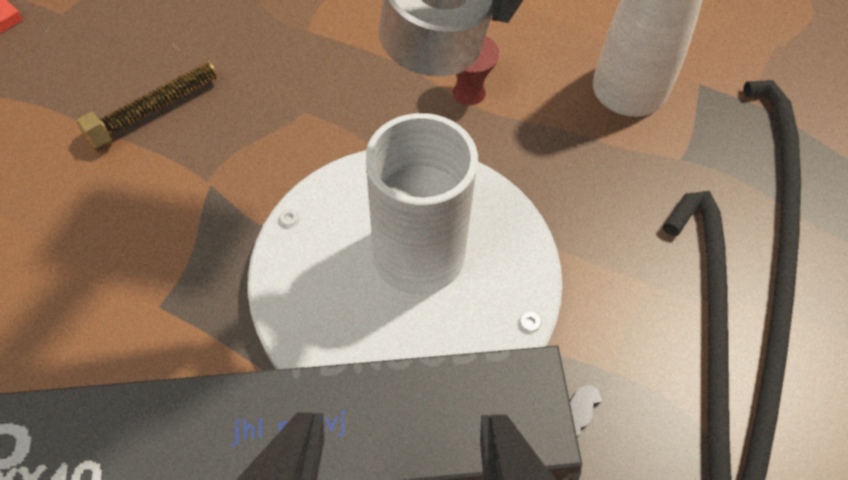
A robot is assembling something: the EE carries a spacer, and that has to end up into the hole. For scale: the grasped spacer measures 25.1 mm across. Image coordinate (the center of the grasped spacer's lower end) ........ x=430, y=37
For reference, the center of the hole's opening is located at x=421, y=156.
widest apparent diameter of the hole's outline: 99 px
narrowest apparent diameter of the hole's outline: 79 px
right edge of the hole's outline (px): x=470, y=158
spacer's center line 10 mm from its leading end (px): x=437, y=5
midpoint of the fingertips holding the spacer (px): x=438, y=3
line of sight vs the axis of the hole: 37°
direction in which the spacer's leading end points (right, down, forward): [-0.15, 0.51, 0.85]
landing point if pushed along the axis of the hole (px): x=426, y=139
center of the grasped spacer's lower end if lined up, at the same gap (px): x=424, y=55

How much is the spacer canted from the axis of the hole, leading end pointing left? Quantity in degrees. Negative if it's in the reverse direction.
8

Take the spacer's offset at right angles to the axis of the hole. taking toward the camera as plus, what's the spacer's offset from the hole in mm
-6 mm

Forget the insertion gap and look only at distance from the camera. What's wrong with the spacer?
Too far from the camera.
